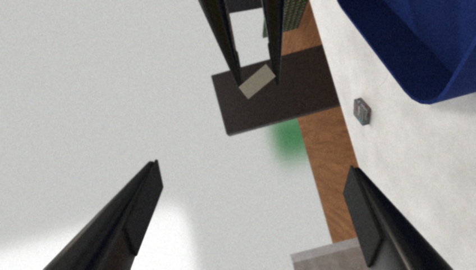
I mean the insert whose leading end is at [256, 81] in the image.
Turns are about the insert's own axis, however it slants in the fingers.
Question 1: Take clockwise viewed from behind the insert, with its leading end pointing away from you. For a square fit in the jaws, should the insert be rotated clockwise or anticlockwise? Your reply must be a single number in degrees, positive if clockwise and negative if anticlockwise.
-29
